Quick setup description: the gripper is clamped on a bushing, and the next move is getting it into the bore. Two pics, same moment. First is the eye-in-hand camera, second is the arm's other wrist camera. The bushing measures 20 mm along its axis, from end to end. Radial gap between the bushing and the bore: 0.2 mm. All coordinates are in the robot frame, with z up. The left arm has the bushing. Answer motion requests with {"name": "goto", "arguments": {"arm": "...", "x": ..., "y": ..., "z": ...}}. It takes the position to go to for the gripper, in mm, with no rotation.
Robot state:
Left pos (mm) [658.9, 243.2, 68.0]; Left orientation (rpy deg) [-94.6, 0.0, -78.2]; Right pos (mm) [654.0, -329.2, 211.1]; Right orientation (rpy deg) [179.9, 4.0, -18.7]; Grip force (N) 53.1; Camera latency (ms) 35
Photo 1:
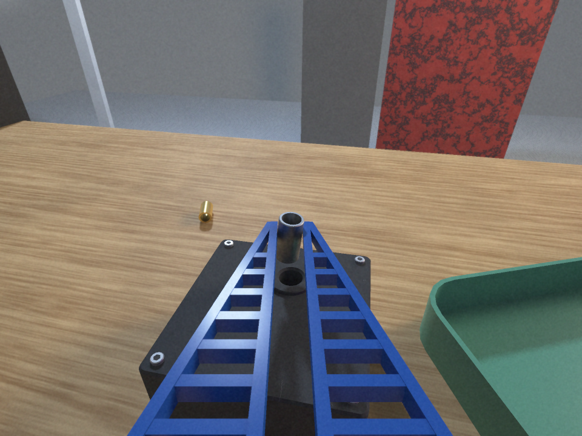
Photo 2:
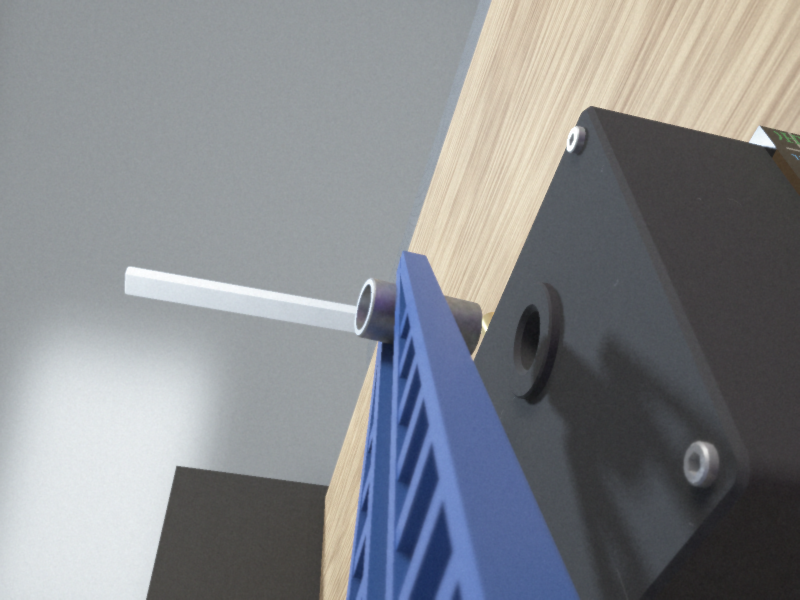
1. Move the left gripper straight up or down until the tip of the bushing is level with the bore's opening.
{"name": "goto", "arguments": {"arm": "left", "x": 658.9, "y": 243.2, "z": 58.3}}
